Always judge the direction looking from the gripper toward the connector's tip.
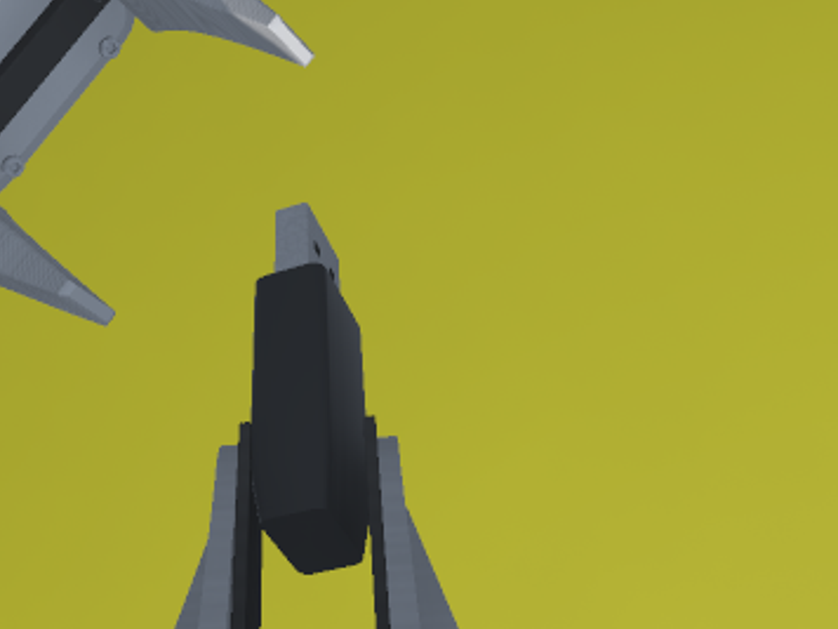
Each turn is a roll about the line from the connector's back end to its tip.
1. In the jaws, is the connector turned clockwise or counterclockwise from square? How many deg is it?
Counterclockwise, 18°

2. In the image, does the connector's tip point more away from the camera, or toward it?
Away
